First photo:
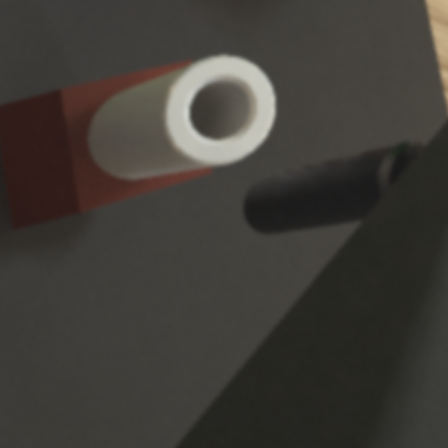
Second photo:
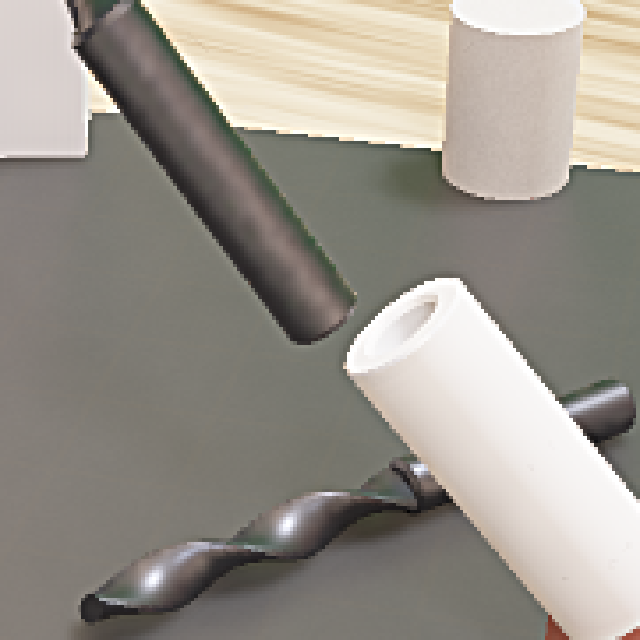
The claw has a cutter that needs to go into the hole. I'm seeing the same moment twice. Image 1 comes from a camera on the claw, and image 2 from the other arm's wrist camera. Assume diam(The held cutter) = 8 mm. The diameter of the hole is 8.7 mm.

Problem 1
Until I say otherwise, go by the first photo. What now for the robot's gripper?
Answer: Swing the cutter's tail end 2° down in the image and 2° toward the camera, pivoting on its leading end. Move the cutter 14.2 mm up in the image and 2.5 mm toward the camera. Then push it straight in.

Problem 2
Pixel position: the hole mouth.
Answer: (221, 109)

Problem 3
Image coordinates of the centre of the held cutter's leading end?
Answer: (270, 204)

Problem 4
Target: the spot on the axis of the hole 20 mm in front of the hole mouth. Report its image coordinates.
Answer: (274, 94)

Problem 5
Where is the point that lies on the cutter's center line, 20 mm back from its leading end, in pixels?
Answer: (337, 191)

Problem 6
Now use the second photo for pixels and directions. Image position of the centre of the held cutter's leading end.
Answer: (328, 324)

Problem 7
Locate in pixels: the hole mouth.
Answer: (401, 324)

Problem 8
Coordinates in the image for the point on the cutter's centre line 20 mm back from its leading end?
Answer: (212, 167)

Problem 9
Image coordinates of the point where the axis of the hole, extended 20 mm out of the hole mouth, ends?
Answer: (286, 185)

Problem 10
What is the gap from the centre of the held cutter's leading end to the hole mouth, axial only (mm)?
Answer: 9.6 mm

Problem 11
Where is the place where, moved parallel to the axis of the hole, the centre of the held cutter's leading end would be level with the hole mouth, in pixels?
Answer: (385, 393)

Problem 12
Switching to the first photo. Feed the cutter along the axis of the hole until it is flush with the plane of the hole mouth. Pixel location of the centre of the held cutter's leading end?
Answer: (245, 206)

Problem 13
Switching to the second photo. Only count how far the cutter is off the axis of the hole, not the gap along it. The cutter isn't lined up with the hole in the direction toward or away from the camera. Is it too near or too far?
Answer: Too near

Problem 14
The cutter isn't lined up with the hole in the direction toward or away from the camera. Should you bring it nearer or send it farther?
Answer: Farther
